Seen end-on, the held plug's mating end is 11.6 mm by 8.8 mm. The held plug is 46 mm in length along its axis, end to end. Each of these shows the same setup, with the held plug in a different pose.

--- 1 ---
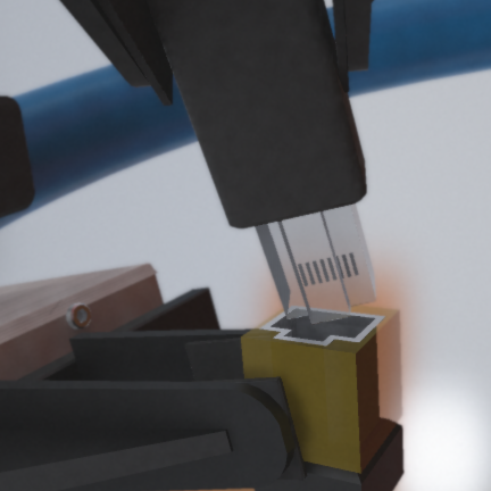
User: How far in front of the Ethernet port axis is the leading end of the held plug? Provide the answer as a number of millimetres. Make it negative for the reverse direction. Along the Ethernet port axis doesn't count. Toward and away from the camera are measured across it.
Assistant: 0.6
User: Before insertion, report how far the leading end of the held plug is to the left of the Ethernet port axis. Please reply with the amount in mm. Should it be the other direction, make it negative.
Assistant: -1.4

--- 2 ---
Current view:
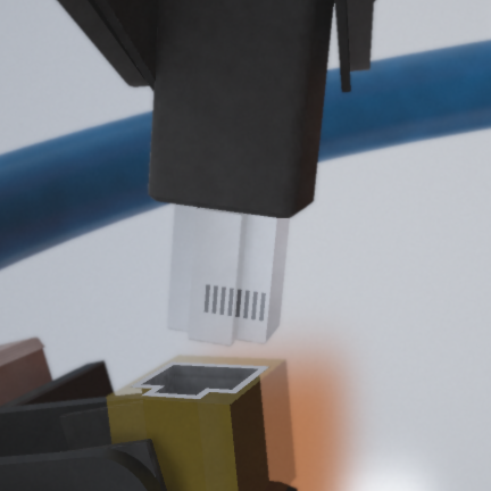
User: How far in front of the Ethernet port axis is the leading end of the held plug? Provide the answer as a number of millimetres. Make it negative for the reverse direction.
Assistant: 2.5
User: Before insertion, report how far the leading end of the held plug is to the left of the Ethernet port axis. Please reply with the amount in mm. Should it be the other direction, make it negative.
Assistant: -3.3

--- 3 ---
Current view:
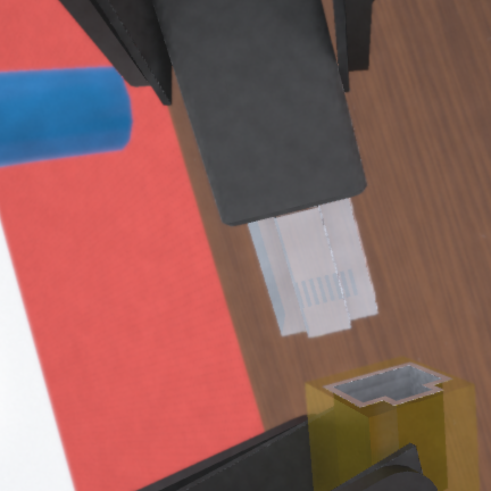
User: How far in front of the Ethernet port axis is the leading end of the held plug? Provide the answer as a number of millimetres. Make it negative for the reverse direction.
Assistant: 3.6
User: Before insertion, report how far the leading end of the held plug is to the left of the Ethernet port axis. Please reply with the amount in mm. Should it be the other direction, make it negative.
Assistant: 6.5

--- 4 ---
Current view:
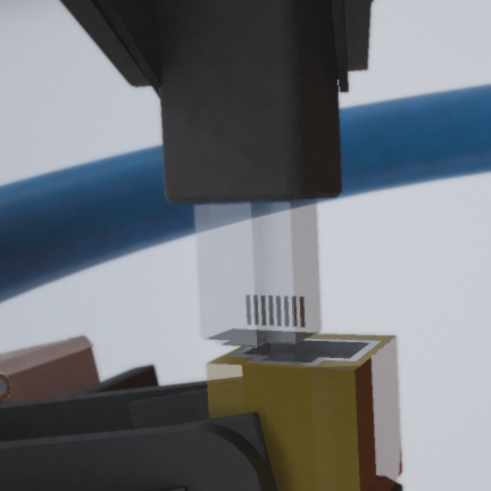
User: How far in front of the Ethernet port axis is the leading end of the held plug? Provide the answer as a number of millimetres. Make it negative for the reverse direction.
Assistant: -2.6
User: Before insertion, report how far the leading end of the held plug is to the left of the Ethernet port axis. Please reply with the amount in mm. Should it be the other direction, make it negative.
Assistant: 4.8

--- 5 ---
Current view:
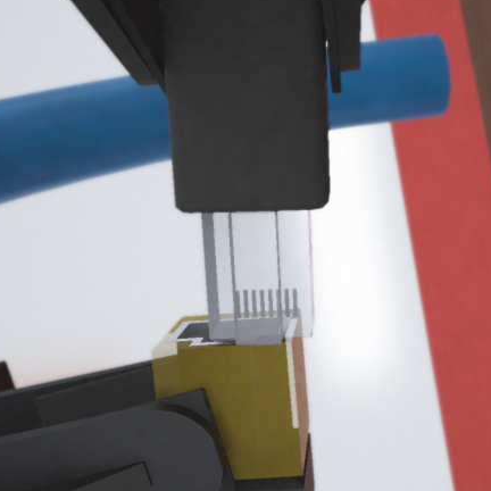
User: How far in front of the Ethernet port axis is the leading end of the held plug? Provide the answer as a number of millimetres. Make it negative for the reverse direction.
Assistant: 4.8
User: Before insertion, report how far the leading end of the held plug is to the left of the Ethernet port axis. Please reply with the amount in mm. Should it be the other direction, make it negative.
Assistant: -3.8

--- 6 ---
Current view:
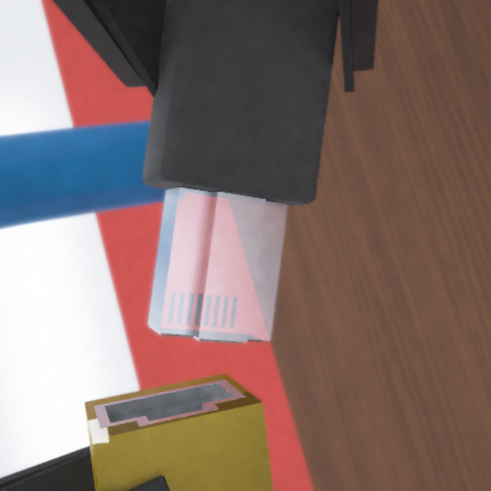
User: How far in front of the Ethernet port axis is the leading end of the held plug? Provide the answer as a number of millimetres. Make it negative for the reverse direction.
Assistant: -0.9
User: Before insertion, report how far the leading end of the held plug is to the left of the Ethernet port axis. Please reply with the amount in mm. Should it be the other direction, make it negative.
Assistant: -4.9

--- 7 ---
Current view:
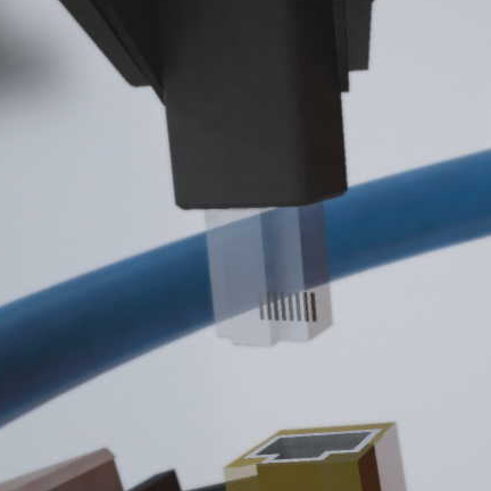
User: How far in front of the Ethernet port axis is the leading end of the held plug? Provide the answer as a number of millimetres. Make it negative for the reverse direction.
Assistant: 2.1
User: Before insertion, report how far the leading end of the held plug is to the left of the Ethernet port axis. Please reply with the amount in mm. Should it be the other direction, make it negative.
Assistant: 2.5

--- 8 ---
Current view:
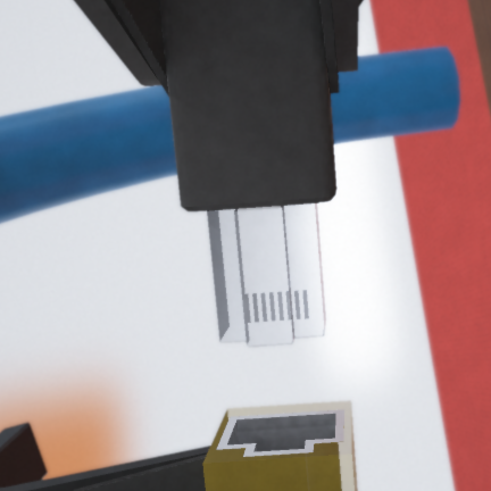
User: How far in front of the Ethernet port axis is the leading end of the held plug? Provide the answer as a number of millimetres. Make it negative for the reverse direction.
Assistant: 0.0
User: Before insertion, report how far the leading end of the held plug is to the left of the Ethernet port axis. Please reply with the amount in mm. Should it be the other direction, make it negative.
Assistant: 0.0
